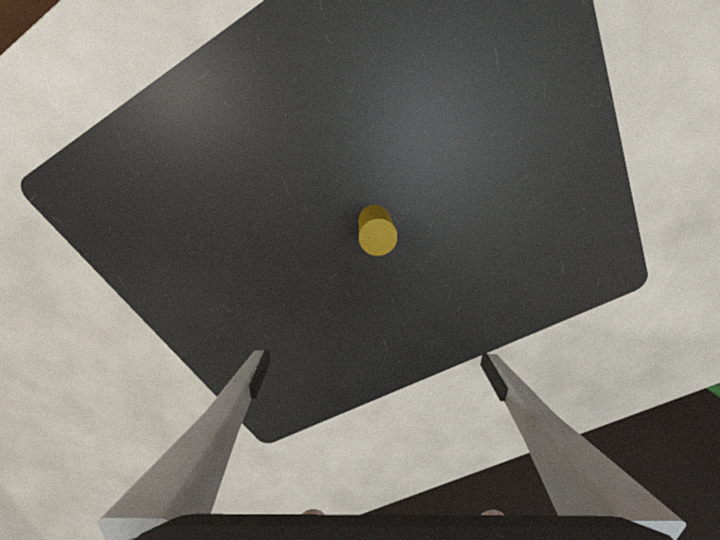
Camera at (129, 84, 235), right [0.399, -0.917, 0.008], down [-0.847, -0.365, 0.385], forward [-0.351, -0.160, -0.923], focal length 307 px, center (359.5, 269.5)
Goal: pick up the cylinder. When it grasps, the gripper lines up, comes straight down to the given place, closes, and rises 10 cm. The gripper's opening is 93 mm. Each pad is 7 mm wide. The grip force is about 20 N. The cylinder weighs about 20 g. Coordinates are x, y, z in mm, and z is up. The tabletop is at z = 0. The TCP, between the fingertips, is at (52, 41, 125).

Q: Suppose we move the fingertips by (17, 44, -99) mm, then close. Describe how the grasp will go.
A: A finger hits the cylinder on the way in.
